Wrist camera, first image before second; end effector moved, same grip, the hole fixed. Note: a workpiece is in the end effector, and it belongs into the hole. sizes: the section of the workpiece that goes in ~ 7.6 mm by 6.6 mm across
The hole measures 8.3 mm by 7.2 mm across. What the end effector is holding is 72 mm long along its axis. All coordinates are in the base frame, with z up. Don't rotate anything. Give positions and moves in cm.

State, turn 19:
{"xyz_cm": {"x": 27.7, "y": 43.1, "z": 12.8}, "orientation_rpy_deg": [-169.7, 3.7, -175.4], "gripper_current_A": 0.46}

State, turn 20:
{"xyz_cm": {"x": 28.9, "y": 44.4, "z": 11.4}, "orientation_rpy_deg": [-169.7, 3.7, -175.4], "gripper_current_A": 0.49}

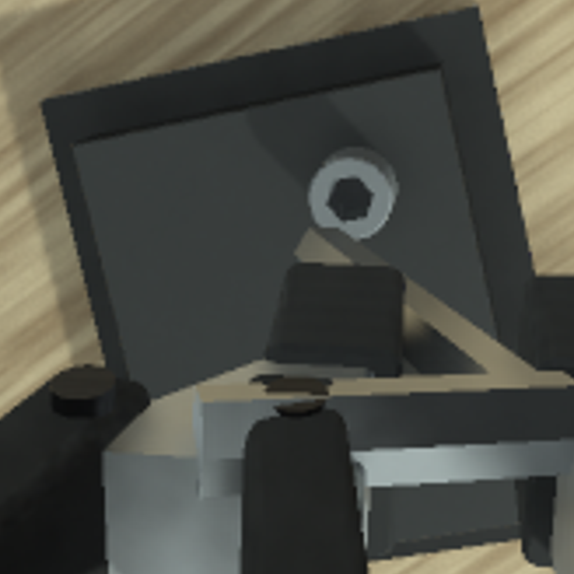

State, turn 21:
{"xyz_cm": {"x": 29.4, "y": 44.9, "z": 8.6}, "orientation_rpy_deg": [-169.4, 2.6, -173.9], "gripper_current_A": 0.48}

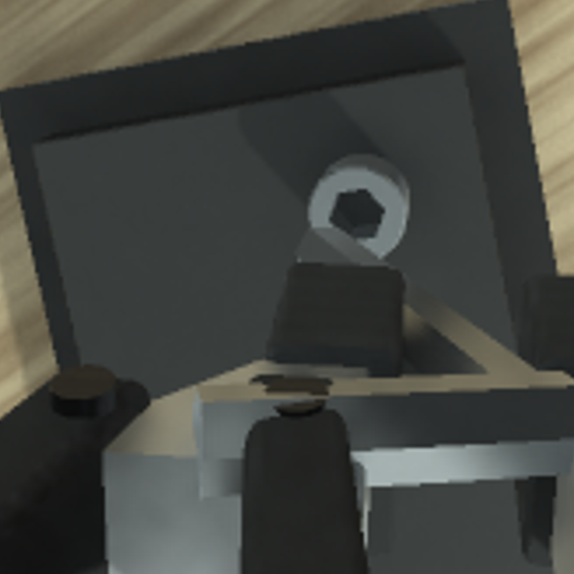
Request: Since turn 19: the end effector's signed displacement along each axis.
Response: {"x": 1.7, "y": 1.8, "z": -4.2}
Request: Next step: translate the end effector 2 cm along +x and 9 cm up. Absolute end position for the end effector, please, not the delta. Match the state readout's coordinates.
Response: {"x": 31.4, "y": 44.9, "z": 17.6}
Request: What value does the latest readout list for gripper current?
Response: 0.48 A
